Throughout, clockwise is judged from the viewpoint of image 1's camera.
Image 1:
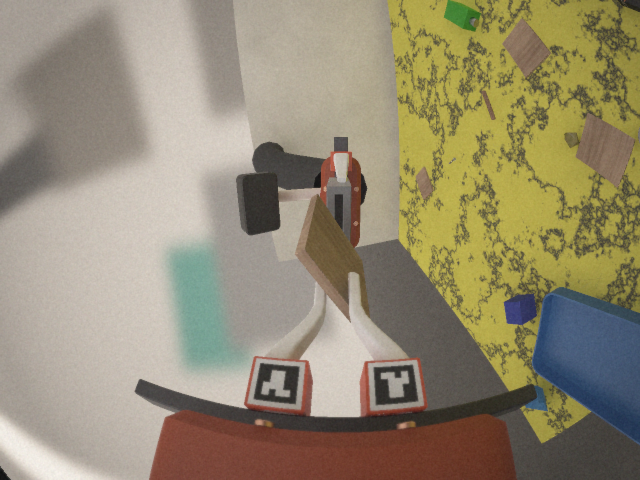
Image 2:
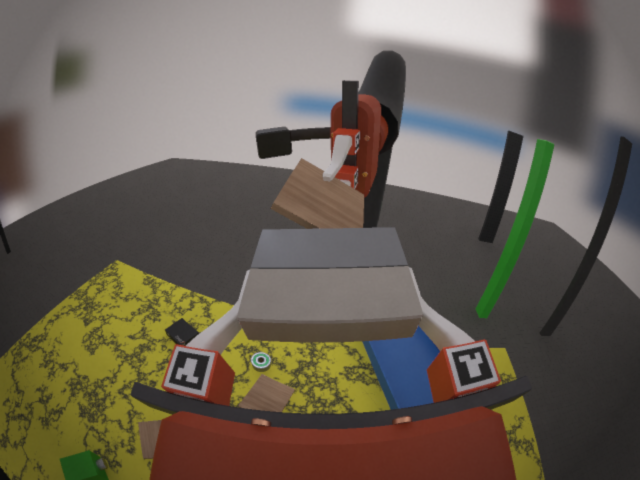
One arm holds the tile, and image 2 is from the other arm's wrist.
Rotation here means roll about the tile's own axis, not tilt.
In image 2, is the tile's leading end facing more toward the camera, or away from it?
Toward

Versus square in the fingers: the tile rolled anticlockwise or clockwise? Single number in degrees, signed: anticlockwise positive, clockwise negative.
31.2
